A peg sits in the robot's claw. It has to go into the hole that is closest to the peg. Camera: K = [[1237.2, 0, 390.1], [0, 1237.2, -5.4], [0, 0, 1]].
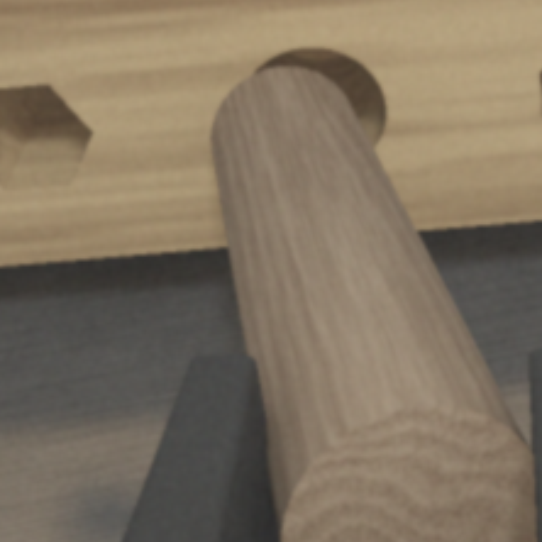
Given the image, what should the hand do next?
Swing the peg's back end 9° left and 10° farther from the camera, pivoting on its tip. Shift the peg 3.8 mm right and 2.6 mm closer to the camera. Then slide it straight in.
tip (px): (284, 136)
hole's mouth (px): (312, 113)
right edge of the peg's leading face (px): (356, 137)
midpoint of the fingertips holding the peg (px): (401, 450)
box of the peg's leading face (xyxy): [210, 66, 356, 204]
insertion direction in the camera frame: [-0.03, -0.40, 0.91]
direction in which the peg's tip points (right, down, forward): [-0.20, -0.24, 0.95]
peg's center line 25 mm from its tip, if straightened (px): (275, 238)
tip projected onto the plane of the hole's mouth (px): (285, 127)
